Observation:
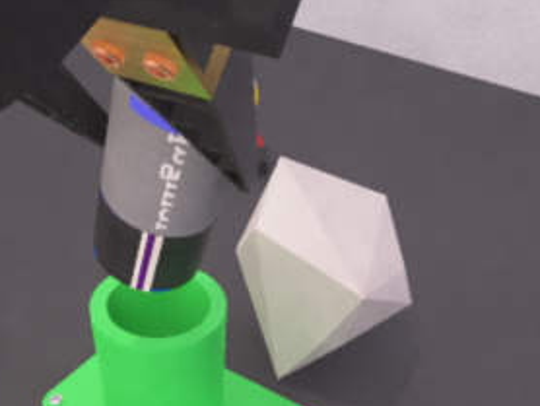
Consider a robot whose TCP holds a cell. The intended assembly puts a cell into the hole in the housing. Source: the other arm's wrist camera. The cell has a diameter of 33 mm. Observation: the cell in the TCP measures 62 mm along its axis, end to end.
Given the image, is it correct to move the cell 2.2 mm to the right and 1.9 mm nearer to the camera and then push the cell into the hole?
Not yet. Tilt the cell's top 12° to the left and 15° further from the camera, pivoting on its tip. Then make that move, and slide it straight in.
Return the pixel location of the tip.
(148, 249)
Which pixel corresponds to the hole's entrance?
(159, 303)
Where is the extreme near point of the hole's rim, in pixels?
(161, 338)
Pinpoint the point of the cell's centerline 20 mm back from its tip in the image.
(159, 202)
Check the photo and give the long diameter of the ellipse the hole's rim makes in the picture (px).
105
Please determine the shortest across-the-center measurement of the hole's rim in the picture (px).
66
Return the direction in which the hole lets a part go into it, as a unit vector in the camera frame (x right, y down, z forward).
[-0.07, 0.71, 0.70]
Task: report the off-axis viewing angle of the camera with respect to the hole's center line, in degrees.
50
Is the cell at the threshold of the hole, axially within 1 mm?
no
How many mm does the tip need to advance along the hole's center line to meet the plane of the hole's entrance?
19.9 mm
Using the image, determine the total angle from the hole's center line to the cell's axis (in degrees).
19
